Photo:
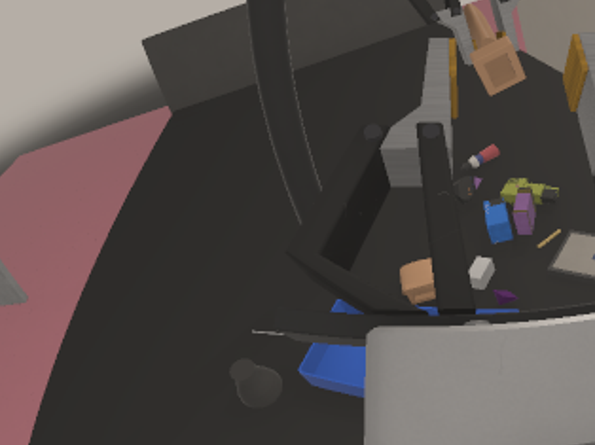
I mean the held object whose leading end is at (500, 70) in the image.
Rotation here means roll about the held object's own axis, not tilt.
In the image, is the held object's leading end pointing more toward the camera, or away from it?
toward

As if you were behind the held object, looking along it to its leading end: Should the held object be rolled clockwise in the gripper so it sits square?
no
